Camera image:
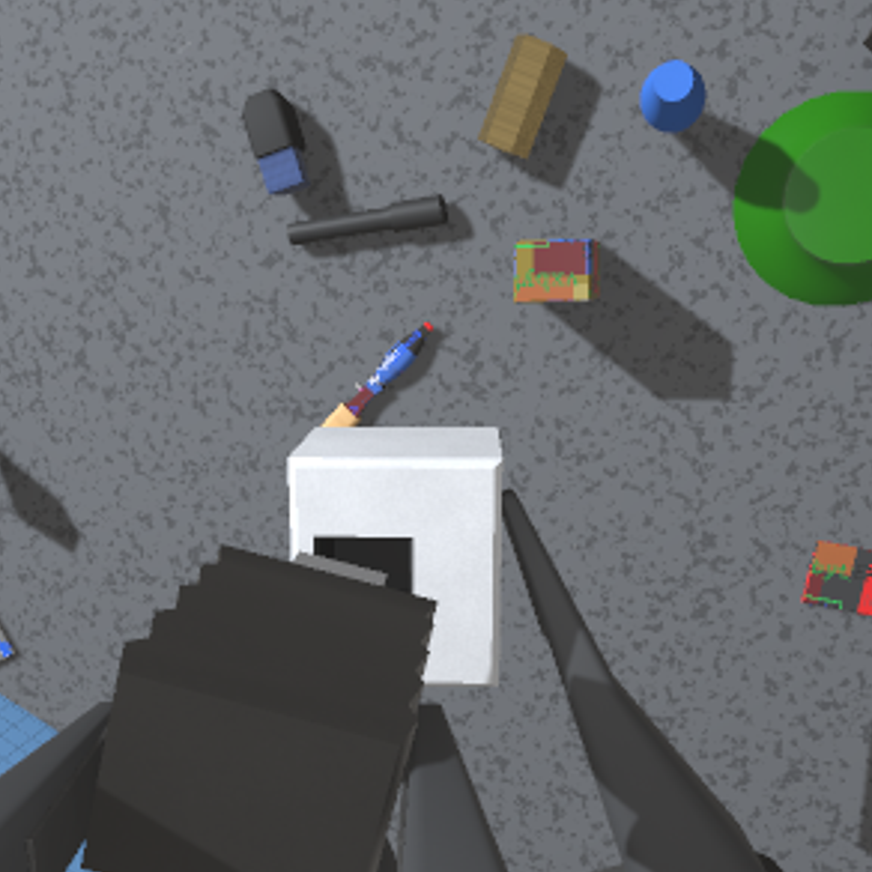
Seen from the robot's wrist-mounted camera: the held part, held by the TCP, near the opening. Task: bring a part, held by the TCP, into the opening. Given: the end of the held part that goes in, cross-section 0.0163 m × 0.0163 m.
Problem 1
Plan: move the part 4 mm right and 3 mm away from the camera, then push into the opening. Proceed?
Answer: Not yet. Roll the part 14.4° counterclockwise, as seen from its tail end. Then make that move, and guide it straight in.
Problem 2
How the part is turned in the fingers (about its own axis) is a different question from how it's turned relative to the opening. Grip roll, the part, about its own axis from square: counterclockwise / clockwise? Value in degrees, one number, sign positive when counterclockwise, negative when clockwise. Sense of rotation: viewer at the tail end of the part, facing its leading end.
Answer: -14.4
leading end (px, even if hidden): (333, 602)
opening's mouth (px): (364, 584)
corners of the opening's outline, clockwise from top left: (317, 540), (409, 541), (409, 628), (320, 627)
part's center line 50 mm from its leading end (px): (273, 729)
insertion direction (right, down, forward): [0.03, -0.23, 0.97]
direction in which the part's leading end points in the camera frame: [0.06, -0.23, 0.97]
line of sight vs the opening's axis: 19.8°
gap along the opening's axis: 22 mm
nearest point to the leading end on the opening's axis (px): (351, 623)
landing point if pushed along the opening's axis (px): (348, 566)
